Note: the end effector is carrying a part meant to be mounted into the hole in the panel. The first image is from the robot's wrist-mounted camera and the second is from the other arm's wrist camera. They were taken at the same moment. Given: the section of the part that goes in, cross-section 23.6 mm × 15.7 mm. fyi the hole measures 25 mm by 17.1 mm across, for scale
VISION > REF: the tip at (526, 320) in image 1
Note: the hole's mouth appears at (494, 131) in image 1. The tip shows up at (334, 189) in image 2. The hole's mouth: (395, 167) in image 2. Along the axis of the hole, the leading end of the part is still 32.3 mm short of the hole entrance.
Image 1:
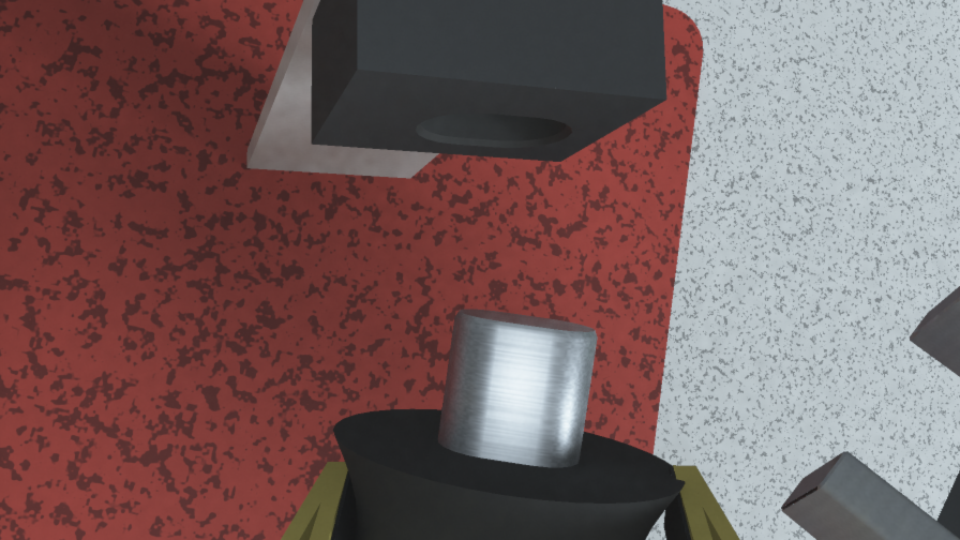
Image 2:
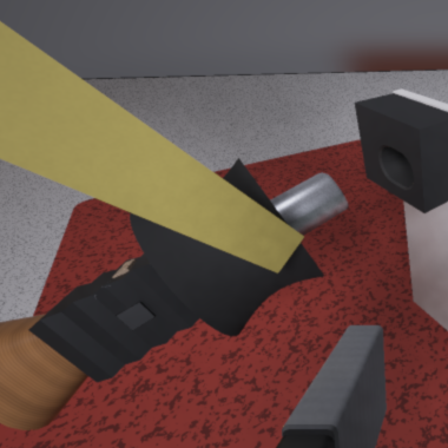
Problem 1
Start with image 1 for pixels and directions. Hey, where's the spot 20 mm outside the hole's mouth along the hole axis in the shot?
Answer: (496, 247)
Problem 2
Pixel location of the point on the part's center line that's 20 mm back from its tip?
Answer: (509, 439)
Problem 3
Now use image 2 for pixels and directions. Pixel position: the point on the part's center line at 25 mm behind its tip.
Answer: (275, 224)
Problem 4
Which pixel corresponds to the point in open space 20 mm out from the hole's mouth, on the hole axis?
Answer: (357, 182)
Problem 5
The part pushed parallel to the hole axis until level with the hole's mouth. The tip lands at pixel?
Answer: (400, 164)
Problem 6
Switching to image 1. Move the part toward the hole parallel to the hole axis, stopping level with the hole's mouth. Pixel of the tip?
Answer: (522, 128)
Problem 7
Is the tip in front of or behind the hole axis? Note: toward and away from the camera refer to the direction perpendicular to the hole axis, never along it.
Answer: In front
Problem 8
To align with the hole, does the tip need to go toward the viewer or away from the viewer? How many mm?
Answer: 1.4 mm away
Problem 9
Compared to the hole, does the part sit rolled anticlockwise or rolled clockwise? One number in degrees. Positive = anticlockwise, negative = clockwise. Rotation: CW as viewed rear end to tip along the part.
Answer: +21
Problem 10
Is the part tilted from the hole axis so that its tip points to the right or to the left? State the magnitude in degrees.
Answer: 9° right
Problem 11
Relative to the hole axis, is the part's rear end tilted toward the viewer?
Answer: No
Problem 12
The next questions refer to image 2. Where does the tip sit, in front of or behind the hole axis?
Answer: In front
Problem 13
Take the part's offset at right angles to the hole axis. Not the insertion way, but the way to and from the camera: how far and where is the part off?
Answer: 5.0 mm too close to the camera
